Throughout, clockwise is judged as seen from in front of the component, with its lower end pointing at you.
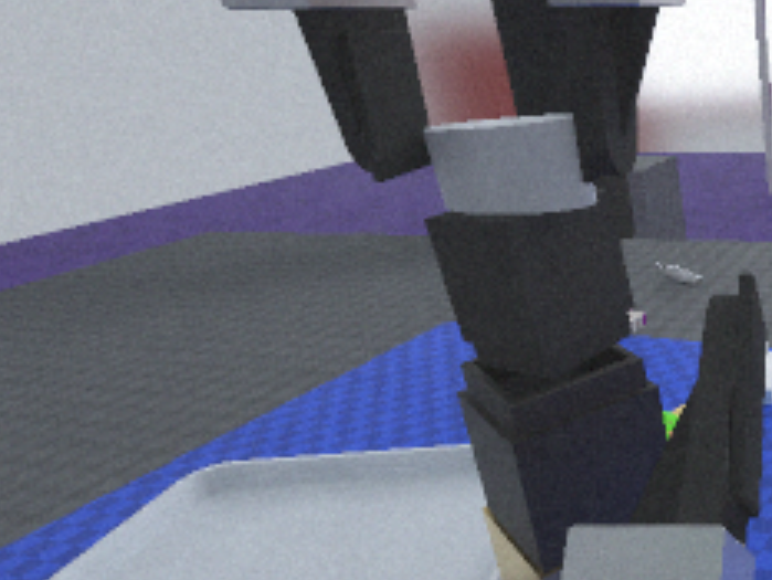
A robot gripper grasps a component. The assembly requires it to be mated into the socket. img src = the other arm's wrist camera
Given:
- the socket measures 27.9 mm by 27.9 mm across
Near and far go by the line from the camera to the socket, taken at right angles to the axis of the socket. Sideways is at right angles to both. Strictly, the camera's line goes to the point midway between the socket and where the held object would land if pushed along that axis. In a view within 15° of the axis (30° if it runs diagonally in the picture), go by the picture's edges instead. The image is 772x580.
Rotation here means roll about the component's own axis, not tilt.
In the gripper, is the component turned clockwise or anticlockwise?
Anticlockwise
